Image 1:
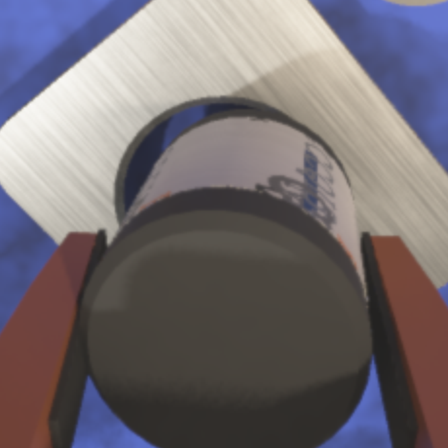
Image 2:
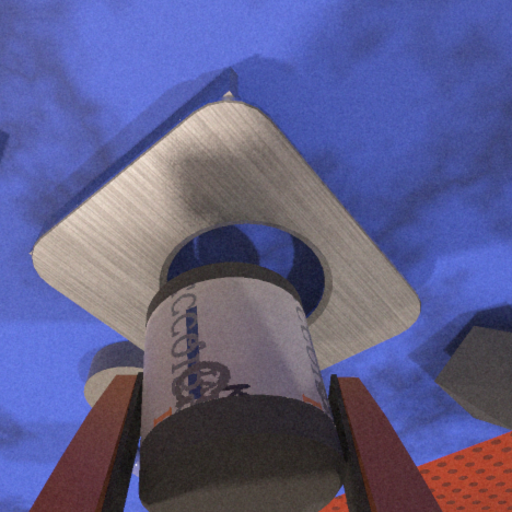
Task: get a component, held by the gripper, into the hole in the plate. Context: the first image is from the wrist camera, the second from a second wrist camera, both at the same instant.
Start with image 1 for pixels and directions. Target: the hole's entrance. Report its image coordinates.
(223, 200)
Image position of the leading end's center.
(250, 202)
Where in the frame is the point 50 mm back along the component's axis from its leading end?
(219, 354)
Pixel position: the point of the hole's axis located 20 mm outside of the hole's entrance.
(221, 247)
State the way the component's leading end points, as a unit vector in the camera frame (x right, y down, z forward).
[0.13, -0.23, 0.96]
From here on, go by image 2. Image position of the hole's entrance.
(245, 290)
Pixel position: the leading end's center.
(224, 314)
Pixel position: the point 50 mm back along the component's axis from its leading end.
(245, 497)
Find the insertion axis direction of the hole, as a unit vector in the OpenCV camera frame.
[0.02, -0.63, 0.78]
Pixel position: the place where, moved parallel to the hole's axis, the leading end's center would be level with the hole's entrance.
(224, 297)
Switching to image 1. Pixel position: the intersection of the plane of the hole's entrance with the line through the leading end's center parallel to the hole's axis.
(249, 188)
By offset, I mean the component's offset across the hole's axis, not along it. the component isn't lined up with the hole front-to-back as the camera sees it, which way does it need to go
back, away from the camera
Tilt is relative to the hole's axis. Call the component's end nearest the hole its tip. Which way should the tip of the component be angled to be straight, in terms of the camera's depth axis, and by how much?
Toward the camera, 1.7°
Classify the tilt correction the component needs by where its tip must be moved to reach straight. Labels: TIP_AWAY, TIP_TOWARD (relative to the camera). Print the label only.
TIP_TOWARD
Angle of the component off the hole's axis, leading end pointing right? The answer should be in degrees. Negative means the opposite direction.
+6.3
